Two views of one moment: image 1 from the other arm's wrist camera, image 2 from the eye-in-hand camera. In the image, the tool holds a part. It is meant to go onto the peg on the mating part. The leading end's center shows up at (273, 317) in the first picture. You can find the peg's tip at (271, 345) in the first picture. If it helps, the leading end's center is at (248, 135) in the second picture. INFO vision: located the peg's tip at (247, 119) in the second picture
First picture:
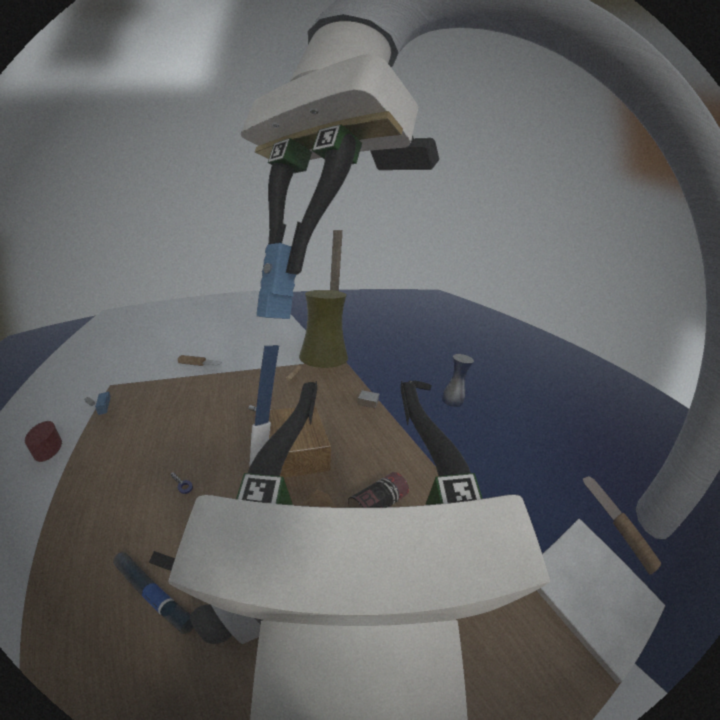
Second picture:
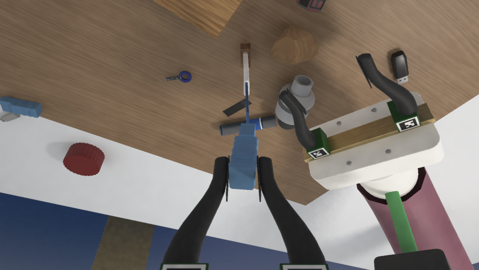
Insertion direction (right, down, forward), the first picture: [-0.22, 0.95, 0.22]
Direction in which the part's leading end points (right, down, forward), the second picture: [0.11, -0.54, 0.84]
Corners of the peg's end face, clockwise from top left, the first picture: (263, 345), (277, 345), (279, 345), (265, 346)
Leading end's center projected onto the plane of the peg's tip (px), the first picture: (268, 345)
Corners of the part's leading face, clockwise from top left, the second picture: (240, 122), (255, 123), (254, 148), (240, 147)
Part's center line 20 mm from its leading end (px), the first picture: (277, 284)

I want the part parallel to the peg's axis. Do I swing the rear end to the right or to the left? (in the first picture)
Right
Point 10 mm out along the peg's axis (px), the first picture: (274, 330)
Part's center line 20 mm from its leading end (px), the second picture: (245, 153)
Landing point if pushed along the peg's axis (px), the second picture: (247, 122)
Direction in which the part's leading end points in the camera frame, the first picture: [-0.14, 0.98, 0.16]

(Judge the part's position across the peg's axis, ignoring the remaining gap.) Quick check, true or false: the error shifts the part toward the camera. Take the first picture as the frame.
True

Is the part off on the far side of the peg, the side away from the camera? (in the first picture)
No

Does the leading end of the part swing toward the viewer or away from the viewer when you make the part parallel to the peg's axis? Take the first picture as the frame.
Away

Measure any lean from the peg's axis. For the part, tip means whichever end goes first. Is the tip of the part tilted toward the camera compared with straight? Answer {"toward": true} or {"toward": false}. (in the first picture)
{"toward": true}
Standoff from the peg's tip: 18 mm
